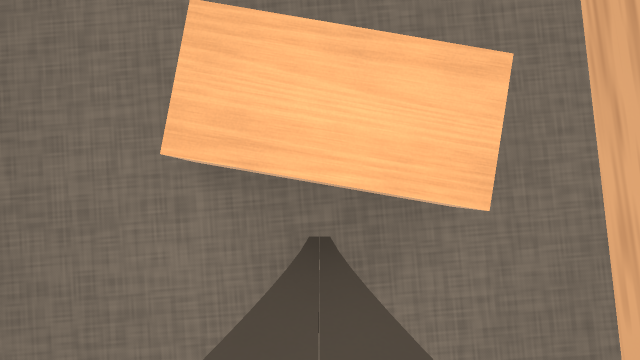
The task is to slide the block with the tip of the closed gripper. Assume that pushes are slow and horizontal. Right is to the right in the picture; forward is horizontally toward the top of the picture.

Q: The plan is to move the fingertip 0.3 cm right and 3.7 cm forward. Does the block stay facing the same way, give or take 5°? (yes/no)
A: yes

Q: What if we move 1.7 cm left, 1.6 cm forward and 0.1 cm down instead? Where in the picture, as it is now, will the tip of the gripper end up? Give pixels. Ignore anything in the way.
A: (272, 205)

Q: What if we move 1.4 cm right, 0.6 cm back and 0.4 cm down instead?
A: (357, 267)

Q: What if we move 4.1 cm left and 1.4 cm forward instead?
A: (202, 211)
